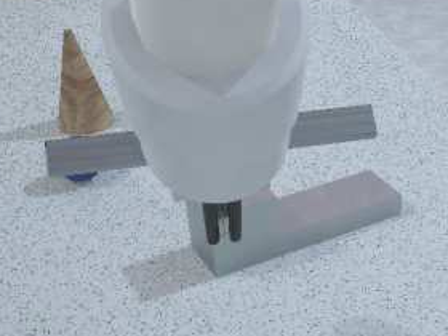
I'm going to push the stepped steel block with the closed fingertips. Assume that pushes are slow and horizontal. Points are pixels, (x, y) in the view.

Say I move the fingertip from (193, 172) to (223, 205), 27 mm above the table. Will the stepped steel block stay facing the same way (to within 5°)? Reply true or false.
false
